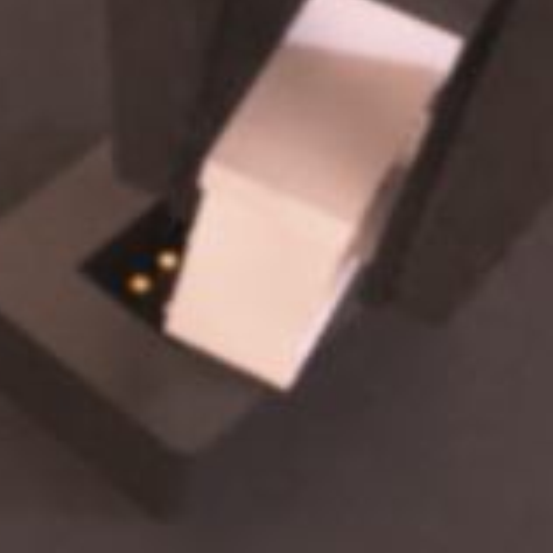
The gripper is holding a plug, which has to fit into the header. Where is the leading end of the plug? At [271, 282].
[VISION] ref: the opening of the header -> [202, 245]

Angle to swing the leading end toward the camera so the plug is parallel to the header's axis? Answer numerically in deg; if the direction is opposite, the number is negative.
+1
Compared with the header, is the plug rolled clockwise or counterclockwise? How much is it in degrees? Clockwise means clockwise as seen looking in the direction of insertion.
Counterclockwise, 16°
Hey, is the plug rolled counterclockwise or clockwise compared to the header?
Counterclockwise
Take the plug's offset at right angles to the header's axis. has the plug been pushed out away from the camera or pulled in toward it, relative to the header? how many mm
pulled in toward the camera, 1.6 mm
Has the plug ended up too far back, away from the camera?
No
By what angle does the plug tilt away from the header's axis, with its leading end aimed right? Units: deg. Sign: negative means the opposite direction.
-1
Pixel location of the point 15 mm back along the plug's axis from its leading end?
[335, 105]
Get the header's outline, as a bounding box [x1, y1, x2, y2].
[73, 147, 329, 350]
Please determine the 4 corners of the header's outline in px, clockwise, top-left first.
[73, 268], [225, 147], [329, 222], [178, 350]
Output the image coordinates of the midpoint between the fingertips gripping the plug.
[312, 196]
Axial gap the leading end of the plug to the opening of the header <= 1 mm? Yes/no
Yes
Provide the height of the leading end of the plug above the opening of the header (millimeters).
0.3 mm
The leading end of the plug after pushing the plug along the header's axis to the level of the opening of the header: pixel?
[271, 285]
